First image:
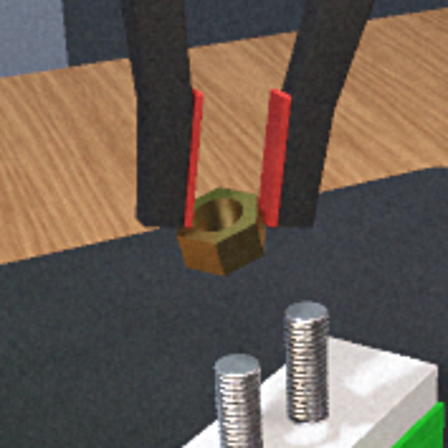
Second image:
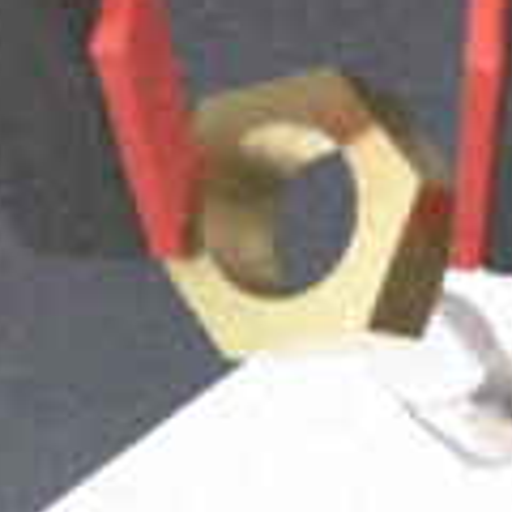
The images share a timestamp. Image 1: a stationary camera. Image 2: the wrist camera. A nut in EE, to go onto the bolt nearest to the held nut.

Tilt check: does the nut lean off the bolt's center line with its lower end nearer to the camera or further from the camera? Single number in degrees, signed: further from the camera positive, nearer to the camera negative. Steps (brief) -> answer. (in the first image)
Lower end at (226, 247)
10 mm back along its center line: (217, 215)
If it were straight, that would be at (224, 209)
The difference has a component of 3.8 px nearer to the camera
At about 1.67 px/mm, that's 3.8 / 1.67 = 2.3 mm
Its back end leans asin(2.3 / 10) = 13° that way, so its lower end points further from the camera
Answer: 13
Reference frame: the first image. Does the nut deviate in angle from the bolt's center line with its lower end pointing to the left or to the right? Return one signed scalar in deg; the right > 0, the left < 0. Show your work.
Lower end at (226, 247)
10 mm back along its center line: (217, 215)
If it were straight, that would be at (224, 209)
The difference has a component of 7.7 px to the left
At about 4.18 px/mm, that's 7.7 / 4.18 = 1.8 mm
Its back end leans asin(1.8 / 10) = 10° that way, so its lower end points to the right
Answer: 10
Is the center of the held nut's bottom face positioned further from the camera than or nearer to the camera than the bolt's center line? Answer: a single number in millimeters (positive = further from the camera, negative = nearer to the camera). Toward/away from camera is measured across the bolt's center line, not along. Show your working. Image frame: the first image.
The first image: lower end at (226, 247), bolt at (237, 364)
The second image: lower end at (344, 229), bolt at (430, 346)
Let g be the gap along the axis, d the offset away from the first image's camera, and s the offset to the right in the first image
s ≈ -1.3 mm
In the first image it looks 28.3 mm out along the axis: 0.87 g + 0.49 d = 28.3
In the second image it looks 0.1 mm across the axis (right is positive): 0.83 d + 0.56 s = 0.1
Solving: g = 32.0 mm, d = 1.0 mm
Answer: 1.0
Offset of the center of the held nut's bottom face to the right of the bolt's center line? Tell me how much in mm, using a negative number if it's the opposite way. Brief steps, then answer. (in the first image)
Lower end at (226, 247), bolt at (237, 364)
Gap along the axis ≈ 31.9 mm
Pushed straight on, it lands at (231, 362)
Its miss has a component of 5.3 px to the left
Scale that way ≈ 3.93 px/mm
Offset = 5.3 / 3.93 = 1.3 mm
Answer: -1.3
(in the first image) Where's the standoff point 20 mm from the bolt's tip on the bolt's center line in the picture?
(234, 293)
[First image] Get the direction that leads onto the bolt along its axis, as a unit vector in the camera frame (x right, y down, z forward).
[0.08, 0.86, 0.51]
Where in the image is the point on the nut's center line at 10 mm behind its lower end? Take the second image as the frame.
(280, 212)
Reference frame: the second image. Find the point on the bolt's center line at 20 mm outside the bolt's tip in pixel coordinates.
(386, 288)
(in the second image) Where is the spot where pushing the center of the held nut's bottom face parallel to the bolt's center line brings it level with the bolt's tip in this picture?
(420, 332)
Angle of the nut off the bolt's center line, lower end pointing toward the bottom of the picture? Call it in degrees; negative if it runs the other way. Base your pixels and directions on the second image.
-9
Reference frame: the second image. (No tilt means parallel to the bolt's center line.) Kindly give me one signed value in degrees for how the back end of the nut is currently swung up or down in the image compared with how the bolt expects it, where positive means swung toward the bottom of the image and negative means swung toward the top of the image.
+9°
